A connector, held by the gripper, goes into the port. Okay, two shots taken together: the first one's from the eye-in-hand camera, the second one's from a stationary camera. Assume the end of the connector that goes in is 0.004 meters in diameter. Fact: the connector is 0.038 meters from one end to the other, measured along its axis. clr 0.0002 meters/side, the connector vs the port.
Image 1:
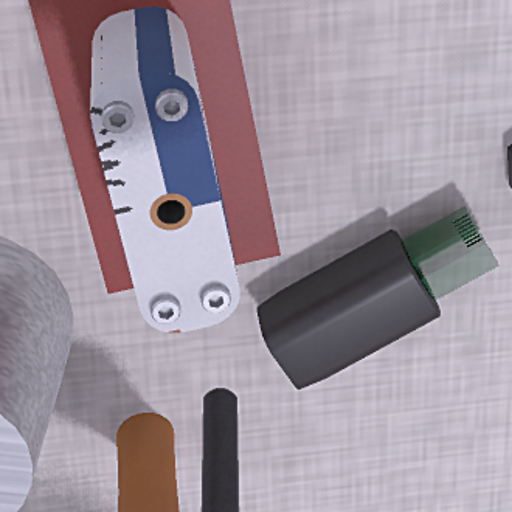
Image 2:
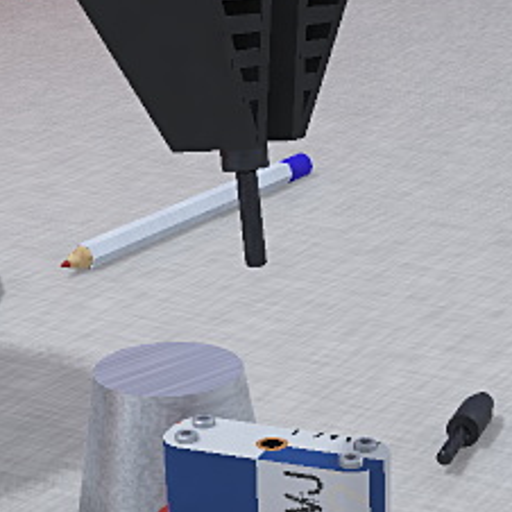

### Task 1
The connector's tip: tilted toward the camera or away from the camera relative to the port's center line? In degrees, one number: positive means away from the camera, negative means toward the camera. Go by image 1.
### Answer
-8.8
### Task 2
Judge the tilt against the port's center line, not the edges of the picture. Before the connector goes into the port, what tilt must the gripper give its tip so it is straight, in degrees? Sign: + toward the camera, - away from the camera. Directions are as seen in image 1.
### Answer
-8.8°
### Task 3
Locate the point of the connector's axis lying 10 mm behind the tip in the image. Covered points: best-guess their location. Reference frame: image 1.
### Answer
(220, 476)
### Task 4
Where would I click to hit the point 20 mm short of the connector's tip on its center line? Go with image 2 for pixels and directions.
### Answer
(244, 157)
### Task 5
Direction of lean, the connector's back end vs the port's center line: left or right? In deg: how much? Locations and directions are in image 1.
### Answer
left, 6.8°
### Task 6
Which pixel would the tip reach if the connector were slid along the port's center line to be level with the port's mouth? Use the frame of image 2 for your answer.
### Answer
(263, 450)
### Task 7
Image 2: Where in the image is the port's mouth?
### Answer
(271, 443)
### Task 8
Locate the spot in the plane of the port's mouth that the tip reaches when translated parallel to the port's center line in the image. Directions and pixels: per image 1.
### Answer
(194, 209)
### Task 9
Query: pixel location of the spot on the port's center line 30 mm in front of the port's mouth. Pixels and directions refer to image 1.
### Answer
(185, 354)
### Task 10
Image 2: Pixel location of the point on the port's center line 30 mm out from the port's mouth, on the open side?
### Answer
(267, 298)
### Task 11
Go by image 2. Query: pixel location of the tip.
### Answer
(256, 266)
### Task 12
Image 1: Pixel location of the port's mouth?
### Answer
(171, 211)
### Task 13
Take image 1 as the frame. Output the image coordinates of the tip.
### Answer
(220, 395)
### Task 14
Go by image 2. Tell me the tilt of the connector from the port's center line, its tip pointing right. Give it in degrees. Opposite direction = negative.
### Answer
4.3
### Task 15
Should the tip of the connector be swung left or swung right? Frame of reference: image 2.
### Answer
It should be swung left.
